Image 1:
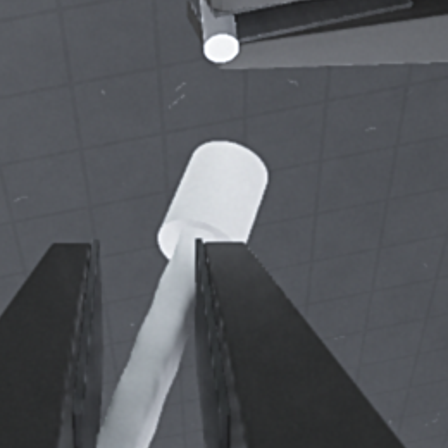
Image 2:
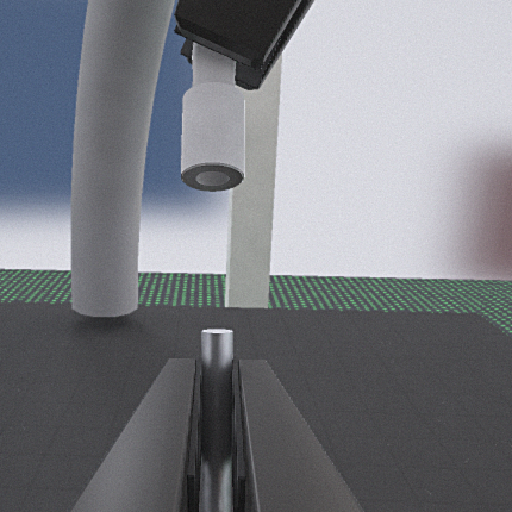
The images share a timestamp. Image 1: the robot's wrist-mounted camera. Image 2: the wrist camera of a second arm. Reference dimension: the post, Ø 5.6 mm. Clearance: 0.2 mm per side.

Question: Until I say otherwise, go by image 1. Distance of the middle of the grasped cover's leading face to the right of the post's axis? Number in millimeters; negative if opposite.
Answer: -1
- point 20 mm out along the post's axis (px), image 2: (218, 221)
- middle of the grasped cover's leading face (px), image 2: (212, 178)
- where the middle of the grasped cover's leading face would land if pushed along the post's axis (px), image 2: (211, 330)
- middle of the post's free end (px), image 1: (221, 48)
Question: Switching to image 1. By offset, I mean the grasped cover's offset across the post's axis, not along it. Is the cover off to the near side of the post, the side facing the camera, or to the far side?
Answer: far
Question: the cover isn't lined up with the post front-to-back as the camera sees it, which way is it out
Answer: back, away from the camera
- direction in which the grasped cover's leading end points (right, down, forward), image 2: [-0.03, 0.97, -0.25]
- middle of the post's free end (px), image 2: (217, 331)
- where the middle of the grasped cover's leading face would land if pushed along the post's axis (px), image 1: (216, 53)
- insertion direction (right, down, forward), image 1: [0.05, -0.70, 0.71]
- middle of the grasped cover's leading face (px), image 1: (229, 169)
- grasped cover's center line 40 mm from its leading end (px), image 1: (141, 394)
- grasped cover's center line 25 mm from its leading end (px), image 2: (214, 58)
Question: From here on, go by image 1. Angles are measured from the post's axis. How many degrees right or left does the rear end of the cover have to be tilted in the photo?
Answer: 20° right.
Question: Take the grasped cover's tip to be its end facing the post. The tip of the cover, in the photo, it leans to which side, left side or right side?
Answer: right
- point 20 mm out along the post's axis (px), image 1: (231, 128)
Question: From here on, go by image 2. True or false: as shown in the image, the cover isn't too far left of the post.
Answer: False
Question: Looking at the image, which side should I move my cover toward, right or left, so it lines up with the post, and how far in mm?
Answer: Right, 1 mm
